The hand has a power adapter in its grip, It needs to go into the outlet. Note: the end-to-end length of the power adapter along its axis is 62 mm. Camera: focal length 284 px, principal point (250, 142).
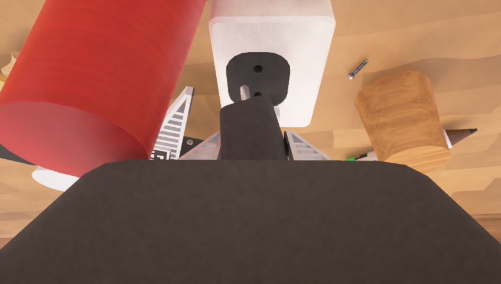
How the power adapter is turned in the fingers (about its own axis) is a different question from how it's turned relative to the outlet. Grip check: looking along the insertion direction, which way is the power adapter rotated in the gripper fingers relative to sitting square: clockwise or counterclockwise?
Counterclockwise

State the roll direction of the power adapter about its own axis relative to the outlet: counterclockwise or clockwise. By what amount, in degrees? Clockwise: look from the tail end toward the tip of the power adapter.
Counterclockwise, 15 degrees

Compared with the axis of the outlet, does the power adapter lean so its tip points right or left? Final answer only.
Left

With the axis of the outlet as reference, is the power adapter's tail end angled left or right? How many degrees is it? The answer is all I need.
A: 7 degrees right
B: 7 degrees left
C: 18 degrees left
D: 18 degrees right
A

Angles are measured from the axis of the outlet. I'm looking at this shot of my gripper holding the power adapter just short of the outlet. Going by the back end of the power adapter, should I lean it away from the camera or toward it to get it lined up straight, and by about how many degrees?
Away from the camera, 6°

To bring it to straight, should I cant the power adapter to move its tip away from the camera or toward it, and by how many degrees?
Tip toward the camera, 6°

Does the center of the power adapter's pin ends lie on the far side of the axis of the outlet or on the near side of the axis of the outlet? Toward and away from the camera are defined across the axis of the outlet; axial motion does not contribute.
Far side

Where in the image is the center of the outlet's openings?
(257, 83)

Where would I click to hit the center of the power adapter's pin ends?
(249, 101)

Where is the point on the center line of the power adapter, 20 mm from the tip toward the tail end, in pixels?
(253, 128)

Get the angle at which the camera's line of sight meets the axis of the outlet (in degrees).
45 degrees

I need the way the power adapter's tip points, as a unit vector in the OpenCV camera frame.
[-0.10, -0.77, 0.63]

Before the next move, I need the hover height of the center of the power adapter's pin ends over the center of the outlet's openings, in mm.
7.5 mm

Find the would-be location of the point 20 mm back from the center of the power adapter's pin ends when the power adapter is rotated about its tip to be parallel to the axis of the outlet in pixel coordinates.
(249, 131)

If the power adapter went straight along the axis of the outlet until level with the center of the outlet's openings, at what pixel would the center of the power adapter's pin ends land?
(250, 90)

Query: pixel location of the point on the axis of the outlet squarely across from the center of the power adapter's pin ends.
(257, 93)
